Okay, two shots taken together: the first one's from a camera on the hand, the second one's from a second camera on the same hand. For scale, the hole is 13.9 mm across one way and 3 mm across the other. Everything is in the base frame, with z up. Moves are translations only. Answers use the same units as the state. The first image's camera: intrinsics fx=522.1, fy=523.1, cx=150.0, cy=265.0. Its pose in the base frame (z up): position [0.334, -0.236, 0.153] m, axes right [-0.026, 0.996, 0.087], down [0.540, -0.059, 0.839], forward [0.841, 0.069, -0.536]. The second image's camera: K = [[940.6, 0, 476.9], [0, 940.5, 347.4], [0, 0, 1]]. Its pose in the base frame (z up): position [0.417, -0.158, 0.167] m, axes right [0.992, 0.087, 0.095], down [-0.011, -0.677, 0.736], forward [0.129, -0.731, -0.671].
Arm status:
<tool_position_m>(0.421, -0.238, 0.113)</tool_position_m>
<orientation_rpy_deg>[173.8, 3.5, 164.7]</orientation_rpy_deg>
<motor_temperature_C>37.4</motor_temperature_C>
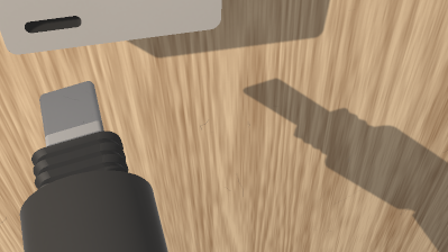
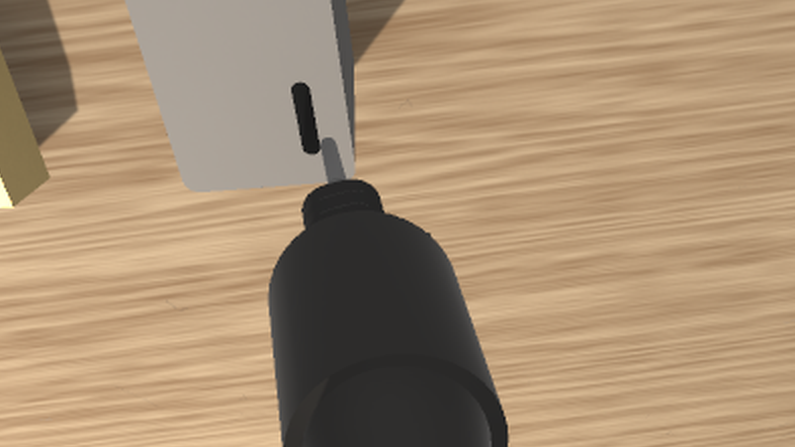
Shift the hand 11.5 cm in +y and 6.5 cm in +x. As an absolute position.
(0.486, -0.123, 0.113)
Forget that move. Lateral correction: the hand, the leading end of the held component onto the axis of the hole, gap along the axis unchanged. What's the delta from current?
(-0.005, -0.003, 0.000)
